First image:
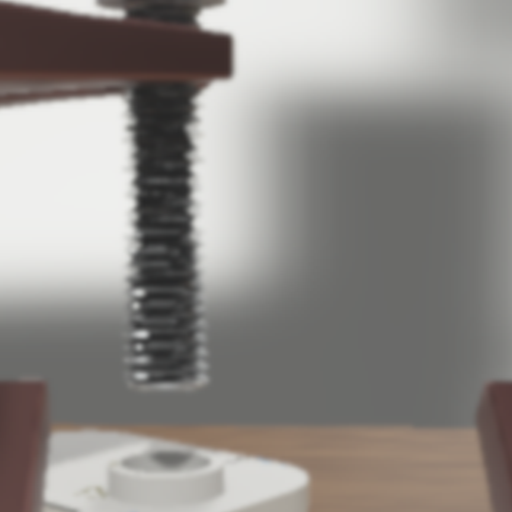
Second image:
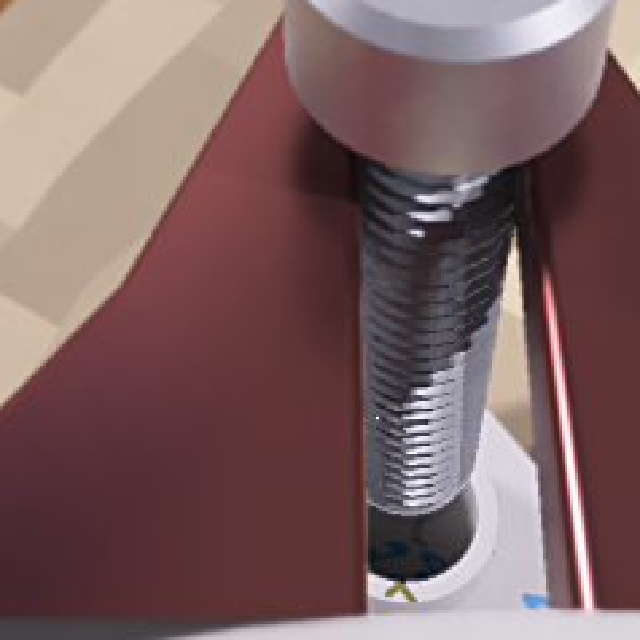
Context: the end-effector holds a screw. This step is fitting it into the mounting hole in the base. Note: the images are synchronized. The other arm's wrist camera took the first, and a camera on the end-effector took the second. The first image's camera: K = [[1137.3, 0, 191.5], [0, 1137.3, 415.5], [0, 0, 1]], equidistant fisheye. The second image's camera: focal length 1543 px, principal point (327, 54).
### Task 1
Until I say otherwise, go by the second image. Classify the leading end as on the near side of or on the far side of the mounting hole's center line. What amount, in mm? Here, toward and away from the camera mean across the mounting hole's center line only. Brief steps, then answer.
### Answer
The second image: leading end at (406, 451), mounting hole at (404, 510)
The first image: leading end at (166, 384), mounting hole at (165, 462)
Let g be the gap along the axis, d the offset away from the second image's camera, and s the offset to the right in the second image
s ≈ -0.3 mm
In the second image it looks 4.8 mm out along the axis: 0.4 g + 0.92 d = 4.8
In the first image it looks 11.1 mm out along the axis: 0.97 g + 0.02 d - 0.24 s = 11.1
Solving: g = 11.4 mm, d = 0.3 mm
=> Far side, 0.3 mm
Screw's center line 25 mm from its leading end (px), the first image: (163, 207)
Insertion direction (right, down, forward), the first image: [0.01, 0.98, 0.20]
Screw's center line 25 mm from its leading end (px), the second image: (420, 300)
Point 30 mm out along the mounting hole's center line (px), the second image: (420, 346)
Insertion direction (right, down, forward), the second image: [0.00, 0.64, 0.77]
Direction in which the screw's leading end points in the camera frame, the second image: [0.00, 0.64, 0.77]
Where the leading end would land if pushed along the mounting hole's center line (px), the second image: (401, 507)
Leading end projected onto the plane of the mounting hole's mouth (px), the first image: (167, 461)
